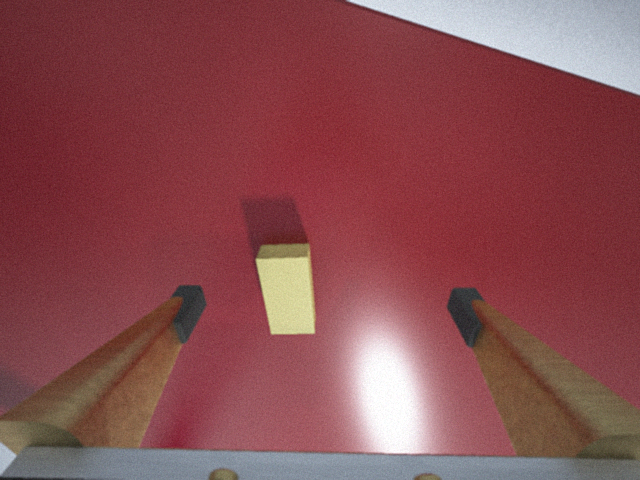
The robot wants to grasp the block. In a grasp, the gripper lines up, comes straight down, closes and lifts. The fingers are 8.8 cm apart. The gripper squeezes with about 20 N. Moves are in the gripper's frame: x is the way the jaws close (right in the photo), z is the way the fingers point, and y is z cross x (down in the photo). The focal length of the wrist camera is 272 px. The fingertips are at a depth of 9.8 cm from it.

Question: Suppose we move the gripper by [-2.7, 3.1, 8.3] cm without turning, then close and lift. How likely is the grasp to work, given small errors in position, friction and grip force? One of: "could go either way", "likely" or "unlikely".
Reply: could go either way

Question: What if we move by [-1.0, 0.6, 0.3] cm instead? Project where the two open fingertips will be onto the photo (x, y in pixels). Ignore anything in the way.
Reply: [186, 301] and [415, 303]

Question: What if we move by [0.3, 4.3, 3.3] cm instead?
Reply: [250, 314] and [411, 316]
